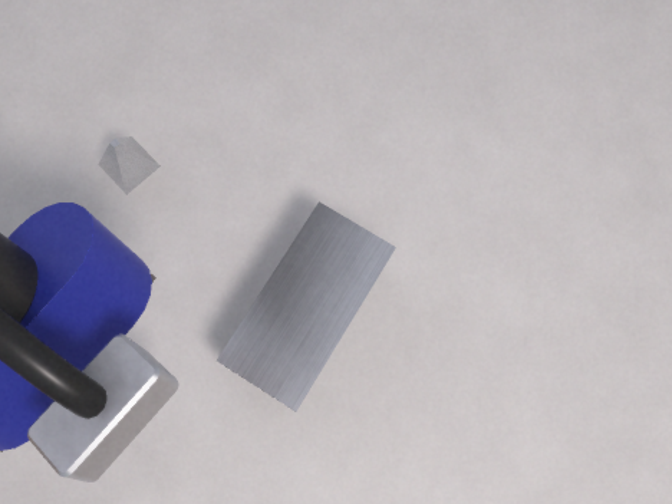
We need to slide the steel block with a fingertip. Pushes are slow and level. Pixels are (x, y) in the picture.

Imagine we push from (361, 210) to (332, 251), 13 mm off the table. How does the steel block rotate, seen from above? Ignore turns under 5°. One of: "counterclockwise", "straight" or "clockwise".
straight
